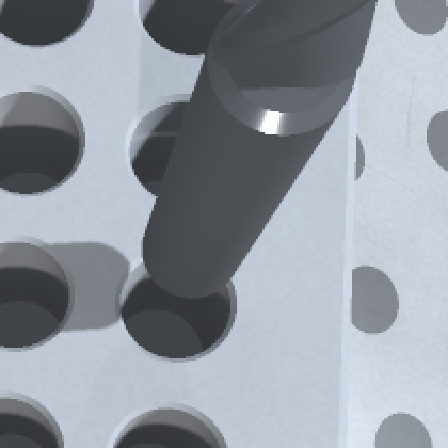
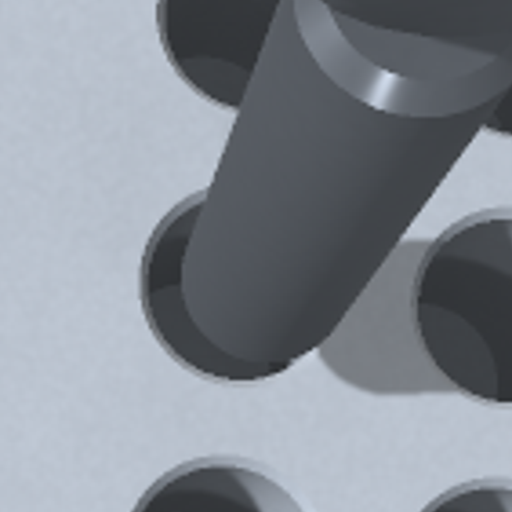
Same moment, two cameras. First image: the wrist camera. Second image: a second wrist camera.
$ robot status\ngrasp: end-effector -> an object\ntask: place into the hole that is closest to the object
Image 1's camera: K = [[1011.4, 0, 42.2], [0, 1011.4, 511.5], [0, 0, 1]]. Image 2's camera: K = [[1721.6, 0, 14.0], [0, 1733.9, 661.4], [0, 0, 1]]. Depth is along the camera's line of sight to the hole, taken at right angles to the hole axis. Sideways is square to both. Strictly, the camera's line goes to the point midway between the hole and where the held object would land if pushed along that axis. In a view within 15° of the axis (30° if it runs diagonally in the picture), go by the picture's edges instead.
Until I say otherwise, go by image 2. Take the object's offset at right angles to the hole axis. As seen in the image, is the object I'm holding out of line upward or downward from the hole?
downward

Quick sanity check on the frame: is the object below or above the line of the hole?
Below

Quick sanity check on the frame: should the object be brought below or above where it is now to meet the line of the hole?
Above

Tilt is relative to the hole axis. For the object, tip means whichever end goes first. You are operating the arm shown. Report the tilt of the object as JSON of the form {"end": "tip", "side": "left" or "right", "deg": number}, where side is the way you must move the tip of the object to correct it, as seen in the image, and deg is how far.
{"end": "tip", "side": "left", "deg": 2}

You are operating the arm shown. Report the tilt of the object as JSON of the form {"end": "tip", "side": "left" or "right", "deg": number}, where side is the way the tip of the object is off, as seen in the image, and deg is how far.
{"end": "tip", "side": "right", "deg": 2}

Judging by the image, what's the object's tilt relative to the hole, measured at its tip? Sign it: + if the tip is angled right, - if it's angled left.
2°

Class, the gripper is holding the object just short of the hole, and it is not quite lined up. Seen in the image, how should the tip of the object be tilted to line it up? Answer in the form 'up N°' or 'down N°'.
up 2°

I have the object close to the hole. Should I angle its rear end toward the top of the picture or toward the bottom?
Bottom

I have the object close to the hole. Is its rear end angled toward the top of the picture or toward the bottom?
Top
